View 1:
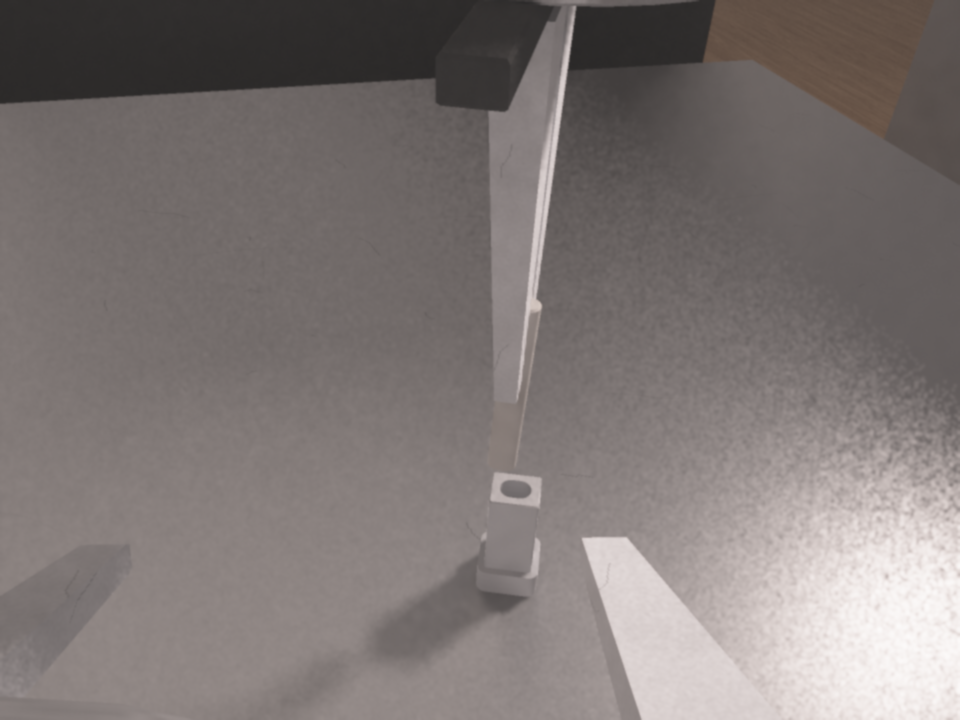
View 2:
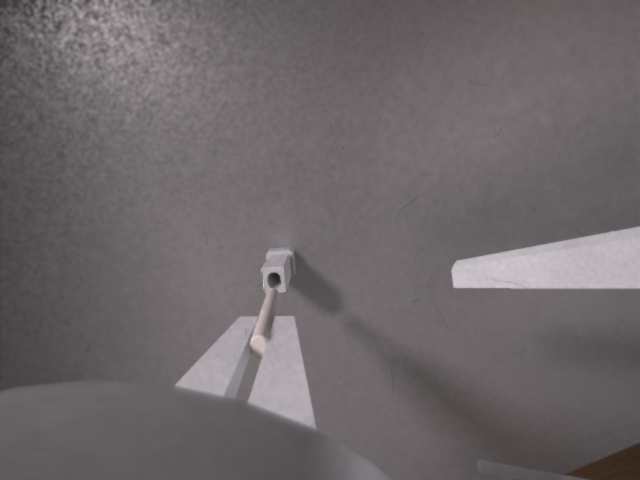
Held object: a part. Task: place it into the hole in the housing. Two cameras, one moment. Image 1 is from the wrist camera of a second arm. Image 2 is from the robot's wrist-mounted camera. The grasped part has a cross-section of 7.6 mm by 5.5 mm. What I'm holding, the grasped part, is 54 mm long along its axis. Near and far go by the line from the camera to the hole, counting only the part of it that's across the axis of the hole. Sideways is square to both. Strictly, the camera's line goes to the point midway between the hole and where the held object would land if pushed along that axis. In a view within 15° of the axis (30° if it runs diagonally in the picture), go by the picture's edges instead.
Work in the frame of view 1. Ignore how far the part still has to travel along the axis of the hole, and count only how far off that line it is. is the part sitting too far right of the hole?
no
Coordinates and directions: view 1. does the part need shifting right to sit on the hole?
yes
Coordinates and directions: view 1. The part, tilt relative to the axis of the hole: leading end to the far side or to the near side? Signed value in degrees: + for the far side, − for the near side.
3
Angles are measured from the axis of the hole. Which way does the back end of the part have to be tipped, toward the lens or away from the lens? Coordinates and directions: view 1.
Away from the lens
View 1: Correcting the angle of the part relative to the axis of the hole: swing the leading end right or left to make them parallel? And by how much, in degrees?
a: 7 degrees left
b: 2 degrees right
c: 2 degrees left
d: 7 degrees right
b
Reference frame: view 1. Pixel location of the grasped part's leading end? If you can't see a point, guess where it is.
(501, 463)
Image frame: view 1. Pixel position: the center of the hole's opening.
(515, 489)
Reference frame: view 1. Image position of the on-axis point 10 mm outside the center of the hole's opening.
(518, 463)
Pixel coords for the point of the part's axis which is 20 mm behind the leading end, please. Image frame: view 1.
(509, 410)
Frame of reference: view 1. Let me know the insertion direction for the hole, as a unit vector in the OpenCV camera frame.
[-0.04, 0.79, 0.62]
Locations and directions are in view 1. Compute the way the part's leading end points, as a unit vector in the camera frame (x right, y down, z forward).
[-0.08, 0.75, 0.66]
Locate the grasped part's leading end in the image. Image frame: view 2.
(273, 295)
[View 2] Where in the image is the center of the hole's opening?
(274, 280)
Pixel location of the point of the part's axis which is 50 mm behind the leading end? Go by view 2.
(260, 341)
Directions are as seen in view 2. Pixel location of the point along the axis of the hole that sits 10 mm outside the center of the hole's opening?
(271, 287)
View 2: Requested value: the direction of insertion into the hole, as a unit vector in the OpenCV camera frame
[0.00, -0.19, 0.98]
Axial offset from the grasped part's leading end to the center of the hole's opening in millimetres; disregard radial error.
9 mm
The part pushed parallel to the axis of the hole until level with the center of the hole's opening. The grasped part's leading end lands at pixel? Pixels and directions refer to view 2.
(275, 289)
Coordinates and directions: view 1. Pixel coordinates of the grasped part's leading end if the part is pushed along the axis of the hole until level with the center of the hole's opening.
(499, 487)
